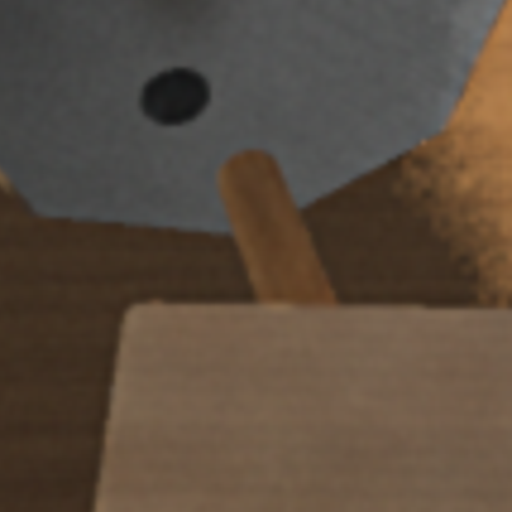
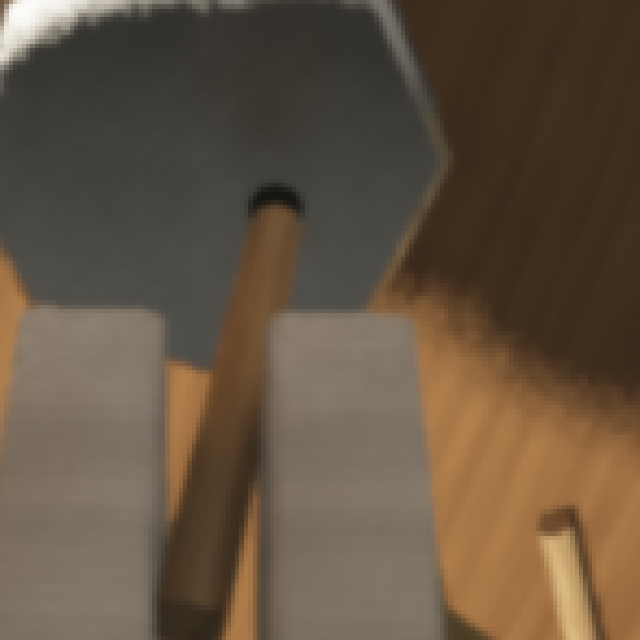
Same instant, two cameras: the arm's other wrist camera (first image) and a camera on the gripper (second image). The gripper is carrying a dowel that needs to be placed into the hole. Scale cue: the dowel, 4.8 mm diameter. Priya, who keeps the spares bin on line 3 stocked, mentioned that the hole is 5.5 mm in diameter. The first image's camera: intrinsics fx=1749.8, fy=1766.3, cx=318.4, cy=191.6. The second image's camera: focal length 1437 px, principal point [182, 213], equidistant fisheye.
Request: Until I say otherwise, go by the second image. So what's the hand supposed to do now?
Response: Tilt the dowel's back end 6° to the right, pivoting on its leading end. Shift the dowel 3 mm further from the camera. Then push it straight in.
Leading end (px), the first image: [248, 175]
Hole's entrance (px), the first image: [175, 97]
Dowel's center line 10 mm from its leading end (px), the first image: [280, 258]
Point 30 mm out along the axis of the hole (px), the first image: [264, 386]
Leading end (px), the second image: [275, 227]
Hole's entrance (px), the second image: [275, 209]
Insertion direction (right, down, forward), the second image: [0.05, -0.46, 0.89]
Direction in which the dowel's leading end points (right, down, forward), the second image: [0.16, -0.45, 0.88]
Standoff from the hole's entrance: 10 mm
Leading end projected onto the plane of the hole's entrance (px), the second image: [275, 177]
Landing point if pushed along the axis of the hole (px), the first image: [218, 88]
